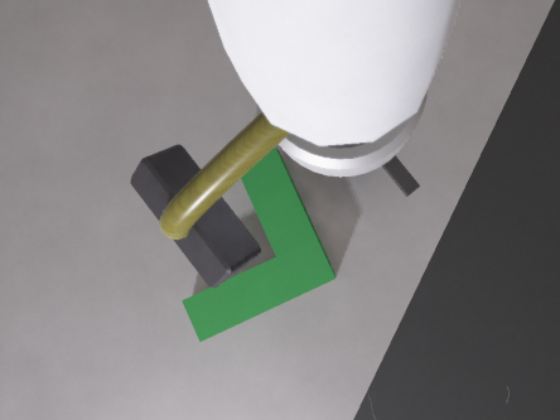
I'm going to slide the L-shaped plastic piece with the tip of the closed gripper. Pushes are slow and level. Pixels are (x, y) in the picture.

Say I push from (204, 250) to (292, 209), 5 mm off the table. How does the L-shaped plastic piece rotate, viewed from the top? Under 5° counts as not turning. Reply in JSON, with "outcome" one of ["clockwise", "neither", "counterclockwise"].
{"outcome": "clockwise"}
